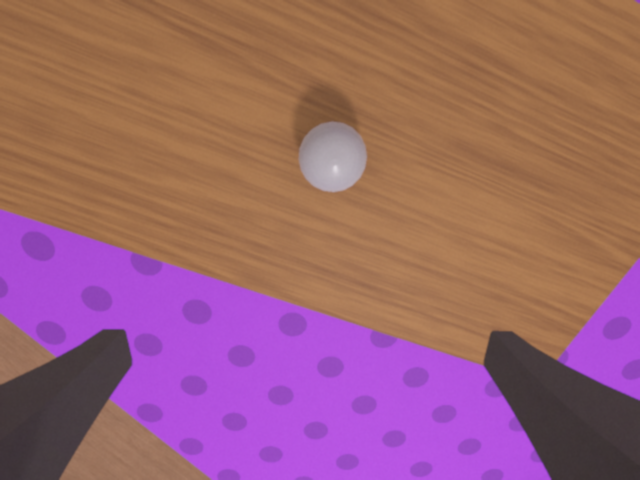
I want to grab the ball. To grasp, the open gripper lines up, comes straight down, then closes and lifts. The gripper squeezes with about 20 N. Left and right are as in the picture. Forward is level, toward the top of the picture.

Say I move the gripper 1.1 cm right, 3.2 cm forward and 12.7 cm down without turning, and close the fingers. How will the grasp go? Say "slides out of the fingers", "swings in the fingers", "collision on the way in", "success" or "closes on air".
success

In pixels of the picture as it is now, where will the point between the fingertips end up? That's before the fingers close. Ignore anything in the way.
(329, 163)

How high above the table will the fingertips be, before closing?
2.5 cm

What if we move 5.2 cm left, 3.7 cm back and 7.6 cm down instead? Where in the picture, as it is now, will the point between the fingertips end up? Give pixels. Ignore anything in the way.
(213, 309)
